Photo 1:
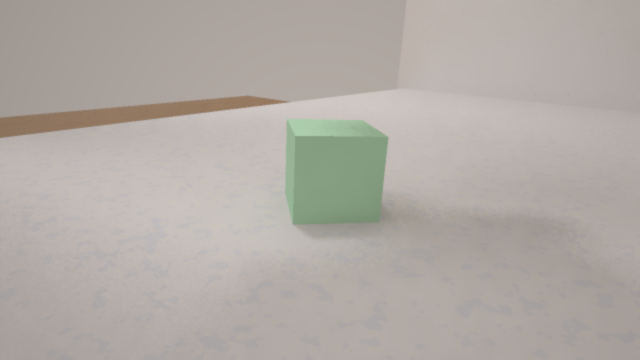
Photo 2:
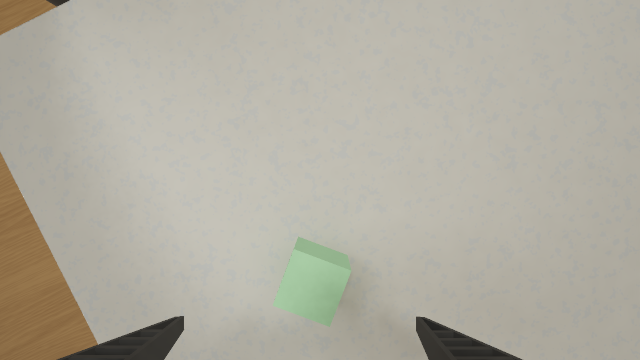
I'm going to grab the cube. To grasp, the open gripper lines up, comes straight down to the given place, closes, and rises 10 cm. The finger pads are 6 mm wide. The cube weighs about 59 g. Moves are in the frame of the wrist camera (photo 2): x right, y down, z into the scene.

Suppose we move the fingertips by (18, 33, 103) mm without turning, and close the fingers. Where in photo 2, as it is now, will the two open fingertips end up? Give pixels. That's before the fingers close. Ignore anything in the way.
(265, 312) and (402, 312)

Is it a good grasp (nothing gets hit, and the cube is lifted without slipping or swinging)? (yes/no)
no
